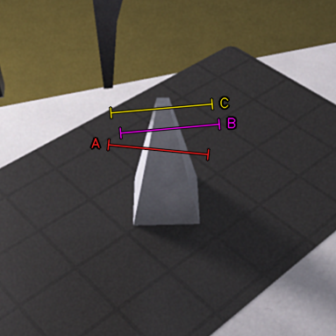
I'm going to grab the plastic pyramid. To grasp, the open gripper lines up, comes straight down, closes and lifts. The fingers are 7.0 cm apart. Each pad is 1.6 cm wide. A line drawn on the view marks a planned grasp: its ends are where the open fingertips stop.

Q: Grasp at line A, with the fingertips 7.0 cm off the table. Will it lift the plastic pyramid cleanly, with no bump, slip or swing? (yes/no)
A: no
